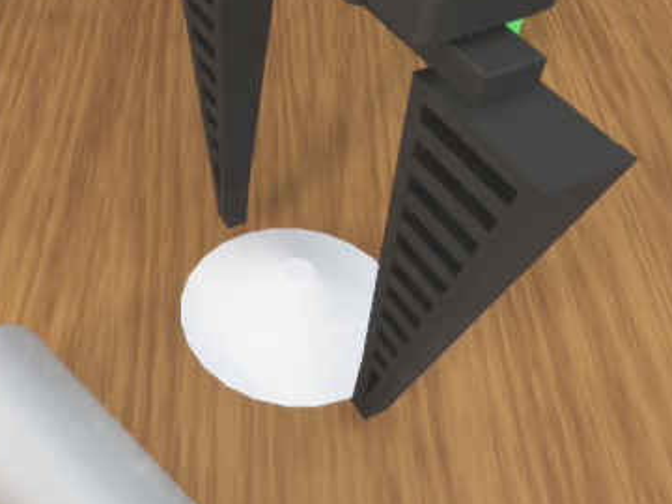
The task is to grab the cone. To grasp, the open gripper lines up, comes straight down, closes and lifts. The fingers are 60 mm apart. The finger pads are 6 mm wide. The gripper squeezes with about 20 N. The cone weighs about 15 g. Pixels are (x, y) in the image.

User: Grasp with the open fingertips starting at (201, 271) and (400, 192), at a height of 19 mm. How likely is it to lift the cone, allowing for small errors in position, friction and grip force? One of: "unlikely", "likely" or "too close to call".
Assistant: unlikely
